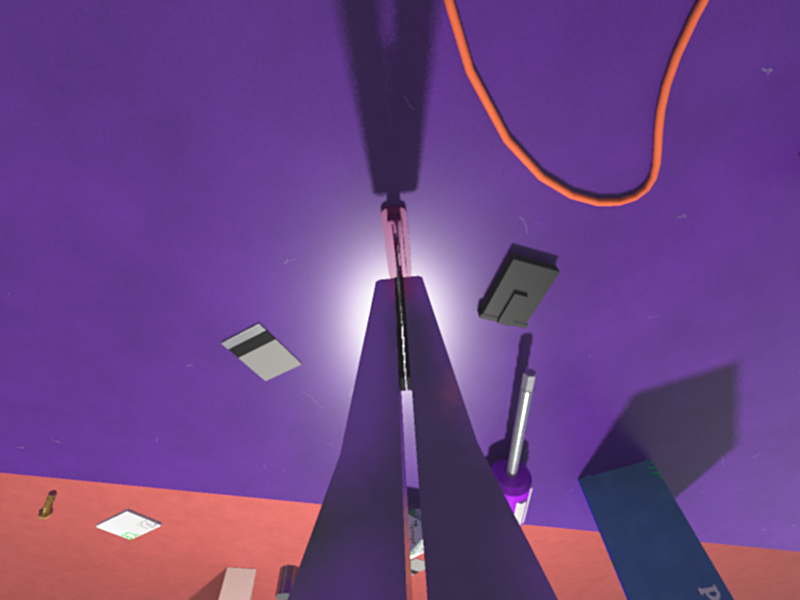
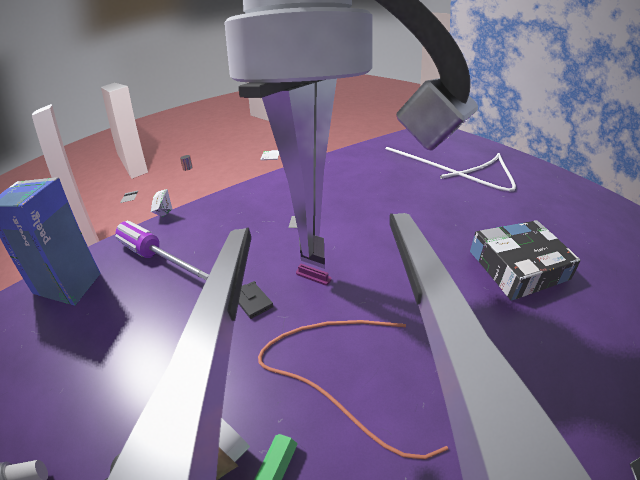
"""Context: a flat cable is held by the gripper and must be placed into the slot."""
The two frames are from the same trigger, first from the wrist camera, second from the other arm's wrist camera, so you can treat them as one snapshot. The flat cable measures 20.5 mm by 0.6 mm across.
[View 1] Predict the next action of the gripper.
It's lined up and straight, so push it straight in.

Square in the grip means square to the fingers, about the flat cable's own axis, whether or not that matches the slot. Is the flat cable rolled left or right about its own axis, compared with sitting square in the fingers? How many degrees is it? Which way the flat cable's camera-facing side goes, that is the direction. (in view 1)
0°

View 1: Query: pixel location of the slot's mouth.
x=397, y=253

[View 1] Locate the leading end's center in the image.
x=398, y=261

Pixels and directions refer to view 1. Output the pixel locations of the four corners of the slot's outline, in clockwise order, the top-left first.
x=392, y=224, x=396, y=224, x=402, y=278, x=398, y=279

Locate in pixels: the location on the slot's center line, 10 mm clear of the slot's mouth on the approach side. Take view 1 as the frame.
x=398, y=268

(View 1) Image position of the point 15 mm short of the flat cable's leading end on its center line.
x=399, y=287

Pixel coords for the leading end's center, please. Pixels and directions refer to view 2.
x=312, y=264

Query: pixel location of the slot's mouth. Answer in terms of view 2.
x=313, y=269

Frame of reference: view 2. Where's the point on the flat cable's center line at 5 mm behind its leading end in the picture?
x=312, y=259

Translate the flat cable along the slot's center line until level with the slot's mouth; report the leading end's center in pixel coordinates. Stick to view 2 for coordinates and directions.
x=313, y=269

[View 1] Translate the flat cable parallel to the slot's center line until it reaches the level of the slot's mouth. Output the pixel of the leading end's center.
x=397, y=253

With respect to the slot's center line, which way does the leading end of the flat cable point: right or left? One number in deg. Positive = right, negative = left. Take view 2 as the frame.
0
